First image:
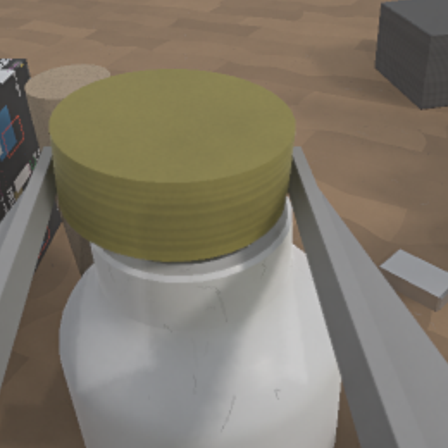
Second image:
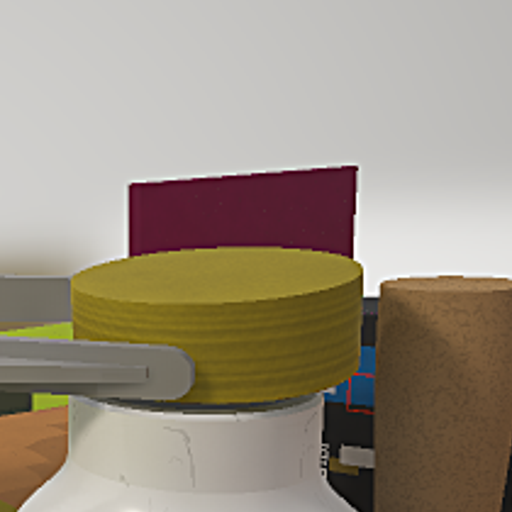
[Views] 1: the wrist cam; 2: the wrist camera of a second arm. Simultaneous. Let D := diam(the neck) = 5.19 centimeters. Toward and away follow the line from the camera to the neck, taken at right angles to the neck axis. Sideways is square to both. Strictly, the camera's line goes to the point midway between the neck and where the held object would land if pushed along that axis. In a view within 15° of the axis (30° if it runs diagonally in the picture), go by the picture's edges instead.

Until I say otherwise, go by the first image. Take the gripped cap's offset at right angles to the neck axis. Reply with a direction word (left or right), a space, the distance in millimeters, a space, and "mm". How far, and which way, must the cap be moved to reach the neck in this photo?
right 3.5 mm
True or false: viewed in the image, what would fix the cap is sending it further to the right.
True
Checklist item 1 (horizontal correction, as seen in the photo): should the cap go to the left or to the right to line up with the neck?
Right
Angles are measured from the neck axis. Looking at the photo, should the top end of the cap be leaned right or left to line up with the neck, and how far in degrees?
Left, 5°
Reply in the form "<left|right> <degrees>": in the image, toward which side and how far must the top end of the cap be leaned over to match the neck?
left 5
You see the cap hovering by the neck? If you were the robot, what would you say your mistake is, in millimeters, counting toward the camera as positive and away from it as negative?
-3.2 mm
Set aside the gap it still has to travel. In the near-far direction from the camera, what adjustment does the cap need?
Move it nearer the camera.
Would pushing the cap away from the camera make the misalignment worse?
Yes
